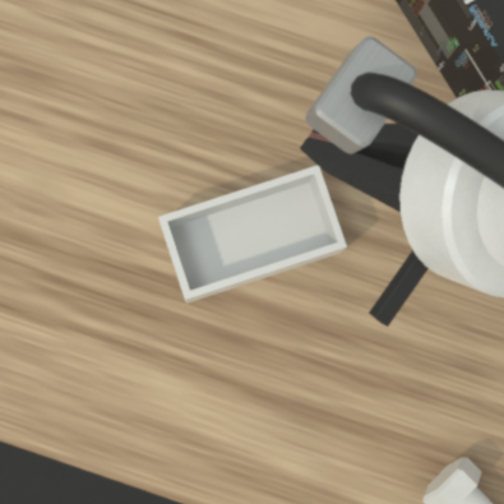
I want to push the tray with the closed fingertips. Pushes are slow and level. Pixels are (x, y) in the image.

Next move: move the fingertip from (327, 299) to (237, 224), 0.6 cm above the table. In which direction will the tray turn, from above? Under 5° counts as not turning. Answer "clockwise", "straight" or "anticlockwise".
anticlockwise
